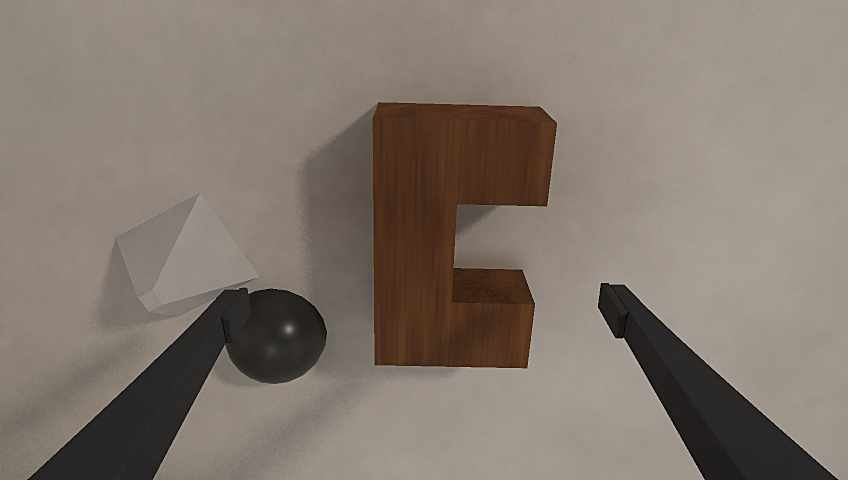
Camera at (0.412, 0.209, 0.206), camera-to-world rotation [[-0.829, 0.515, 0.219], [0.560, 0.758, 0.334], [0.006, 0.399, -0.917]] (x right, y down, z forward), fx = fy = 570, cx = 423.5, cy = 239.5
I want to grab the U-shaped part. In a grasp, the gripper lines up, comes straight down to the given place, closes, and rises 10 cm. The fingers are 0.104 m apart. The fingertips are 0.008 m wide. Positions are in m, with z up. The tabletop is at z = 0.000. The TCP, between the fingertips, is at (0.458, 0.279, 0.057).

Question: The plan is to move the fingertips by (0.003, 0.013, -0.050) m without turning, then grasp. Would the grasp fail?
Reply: No.

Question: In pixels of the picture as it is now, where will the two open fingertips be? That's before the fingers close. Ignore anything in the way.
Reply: (301, 263) and (571, 259)
